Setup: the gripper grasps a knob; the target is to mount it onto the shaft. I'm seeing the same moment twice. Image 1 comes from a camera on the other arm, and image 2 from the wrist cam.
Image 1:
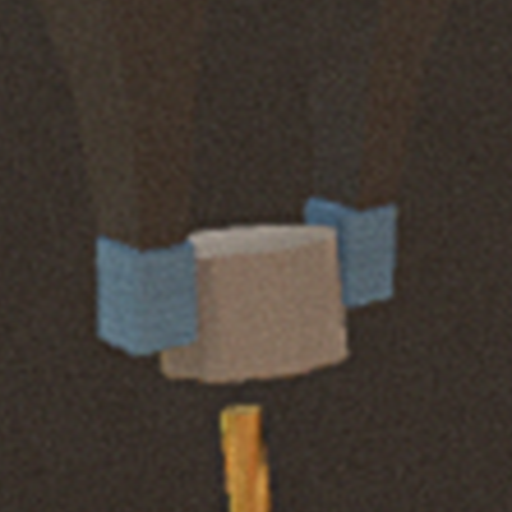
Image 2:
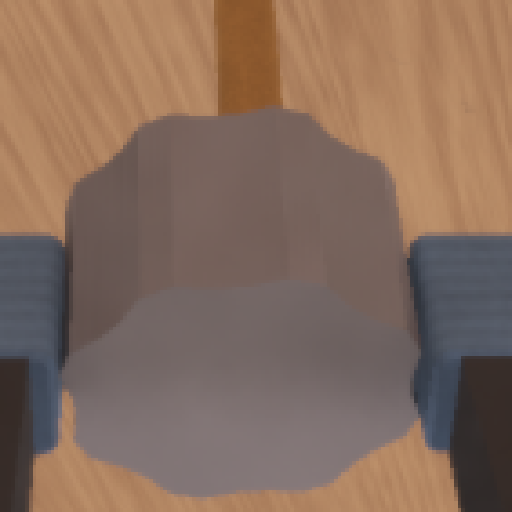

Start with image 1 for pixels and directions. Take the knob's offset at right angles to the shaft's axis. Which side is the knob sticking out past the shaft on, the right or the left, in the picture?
right
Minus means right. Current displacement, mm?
-3.1 mm
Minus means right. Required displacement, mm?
3.1 mm
